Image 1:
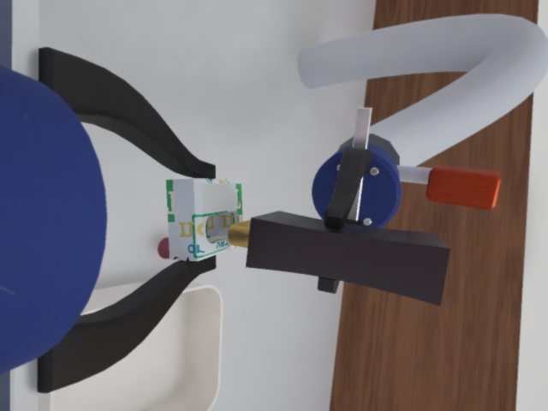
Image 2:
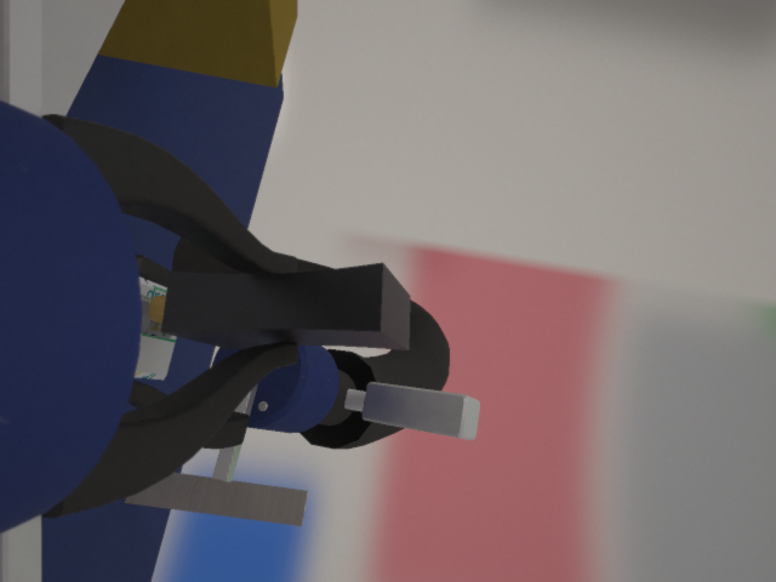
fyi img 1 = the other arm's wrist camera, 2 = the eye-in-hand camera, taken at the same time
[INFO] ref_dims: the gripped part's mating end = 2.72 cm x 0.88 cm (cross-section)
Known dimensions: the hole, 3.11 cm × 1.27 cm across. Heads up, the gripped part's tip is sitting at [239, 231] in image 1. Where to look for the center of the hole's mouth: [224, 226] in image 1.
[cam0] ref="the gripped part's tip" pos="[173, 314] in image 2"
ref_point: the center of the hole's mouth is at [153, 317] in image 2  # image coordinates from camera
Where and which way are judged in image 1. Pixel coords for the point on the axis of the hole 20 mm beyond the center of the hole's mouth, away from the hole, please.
[264, 227]
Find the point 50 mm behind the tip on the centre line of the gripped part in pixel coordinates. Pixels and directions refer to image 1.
[353, 250]
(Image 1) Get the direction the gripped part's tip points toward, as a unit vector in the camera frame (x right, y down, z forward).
[-0.95, -0.14, 0.29]
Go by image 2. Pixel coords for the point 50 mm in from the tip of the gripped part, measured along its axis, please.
[306, 312]
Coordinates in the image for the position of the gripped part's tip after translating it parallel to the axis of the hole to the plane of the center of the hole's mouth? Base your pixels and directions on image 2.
[154, 311]
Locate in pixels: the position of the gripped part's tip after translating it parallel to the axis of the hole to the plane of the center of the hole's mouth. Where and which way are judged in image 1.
[224, 231]
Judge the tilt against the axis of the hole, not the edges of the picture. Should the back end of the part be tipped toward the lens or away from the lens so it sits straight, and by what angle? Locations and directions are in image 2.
Away from the lens, 4°
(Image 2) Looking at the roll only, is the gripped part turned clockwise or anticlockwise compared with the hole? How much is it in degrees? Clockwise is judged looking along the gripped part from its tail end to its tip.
clockwise, 1 degree
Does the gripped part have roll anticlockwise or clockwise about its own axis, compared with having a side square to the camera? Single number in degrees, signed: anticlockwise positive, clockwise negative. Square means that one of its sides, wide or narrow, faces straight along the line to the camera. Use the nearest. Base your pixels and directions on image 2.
-12
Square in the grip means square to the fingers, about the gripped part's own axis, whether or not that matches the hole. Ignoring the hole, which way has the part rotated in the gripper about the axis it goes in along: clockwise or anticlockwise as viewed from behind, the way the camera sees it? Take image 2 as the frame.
clockwise
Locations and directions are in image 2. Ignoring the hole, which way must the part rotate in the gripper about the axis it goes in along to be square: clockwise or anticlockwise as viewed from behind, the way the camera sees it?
anticlockwise
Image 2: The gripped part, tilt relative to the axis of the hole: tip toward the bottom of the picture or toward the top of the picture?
down
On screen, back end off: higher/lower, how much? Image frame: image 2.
Higher, 9°
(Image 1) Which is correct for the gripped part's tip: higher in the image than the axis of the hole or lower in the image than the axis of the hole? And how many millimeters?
lower, 2.1 mm
